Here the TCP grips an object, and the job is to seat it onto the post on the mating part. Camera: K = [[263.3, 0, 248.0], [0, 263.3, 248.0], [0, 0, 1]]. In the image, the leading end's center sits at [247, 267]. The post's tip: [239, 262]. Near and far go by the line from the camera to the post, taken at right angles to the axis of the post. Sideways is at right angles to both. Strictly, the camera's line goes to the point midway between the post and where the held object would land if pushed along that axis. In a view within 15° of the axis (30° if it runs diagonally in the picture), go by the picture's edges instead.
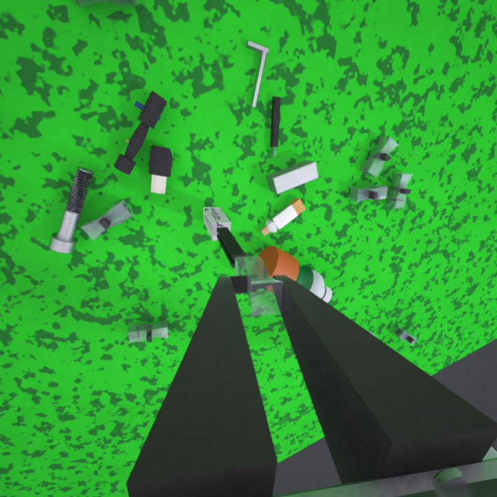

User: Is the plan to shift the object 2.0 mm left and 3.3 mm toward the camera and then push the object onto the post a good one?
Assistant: No. That move goes the wrong way. Swing the object's back end 7 degrees away from the camera, pivoting on its leading end. Move the object 2.0 mm left and 3.3 mm away from the camera. Then slide it straight on.
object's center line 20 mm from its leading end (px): [256, 282]
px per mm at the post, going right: 1.7
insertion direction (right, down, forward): [-0.28, -0.37, 0.89]
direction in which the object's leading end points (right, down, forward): [-0.22, -0.27, 0.94]
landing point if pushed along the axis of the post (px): [240, 256]
